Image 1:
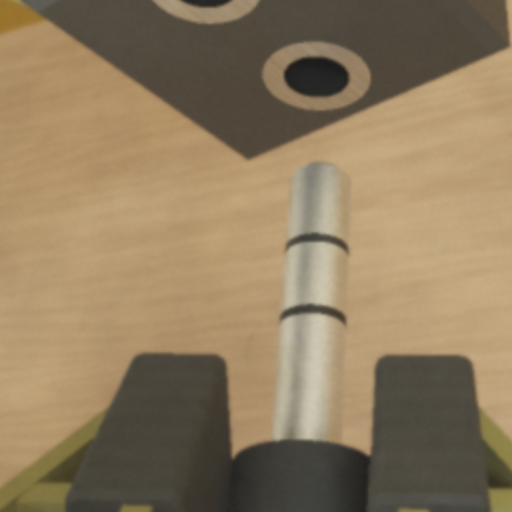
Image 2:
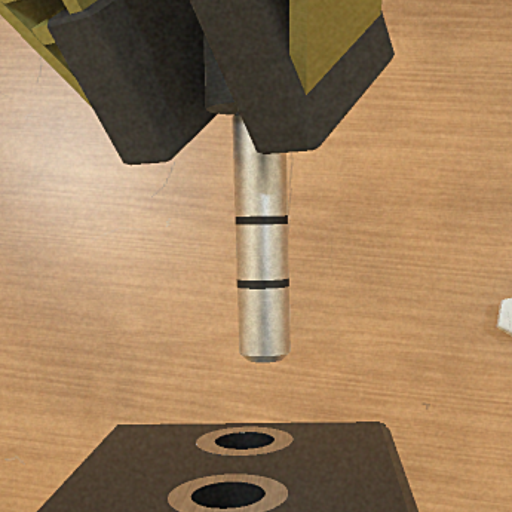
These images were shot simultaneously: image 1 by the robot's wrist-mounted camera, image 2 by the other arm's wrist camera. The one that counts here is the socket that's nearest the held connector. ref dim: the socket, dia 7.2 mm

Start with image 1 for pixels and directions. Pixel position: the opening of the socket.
[316, 77]
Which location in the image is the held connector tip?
[321, 173]
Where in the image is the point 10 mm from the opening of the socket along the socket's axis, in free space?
[311, 154]
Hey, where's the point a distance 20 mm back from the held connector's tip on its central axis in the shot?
[311, 354]
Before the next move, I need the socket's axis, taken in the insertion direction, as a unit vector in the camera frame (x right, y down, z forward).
[0.02, -0.77, 0.64]
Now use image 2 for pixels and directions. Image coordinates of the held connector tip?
[265, 359]
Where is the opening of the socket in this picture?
[244, 440]
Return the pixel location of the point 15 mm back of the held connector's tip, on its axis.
[262, 236]
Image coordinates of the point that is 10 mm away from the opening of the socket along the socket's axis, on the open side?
[242, 358]
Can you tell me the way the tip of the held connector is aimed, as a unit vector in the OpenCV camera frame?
[0.02, 0.99, 0.14]
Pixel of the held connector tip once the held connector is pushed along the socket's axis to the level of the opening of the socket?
[266, 429]
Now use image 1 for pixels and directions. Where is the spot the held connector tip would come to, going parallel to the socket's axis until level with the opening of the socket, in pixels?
[325, 105]
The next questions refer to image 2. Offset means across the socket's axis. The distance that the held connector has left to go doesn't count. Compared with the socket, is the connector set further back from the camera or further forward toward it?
Further back
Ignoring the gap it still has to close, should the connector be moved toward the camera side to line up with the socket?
Yes
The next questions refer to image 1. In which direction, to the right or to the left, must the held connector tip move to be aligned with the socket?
left
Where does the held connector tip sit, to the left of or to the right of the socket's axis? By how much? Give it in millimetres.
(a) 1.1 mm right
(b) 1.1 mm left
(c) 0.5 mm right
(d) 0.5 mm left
a
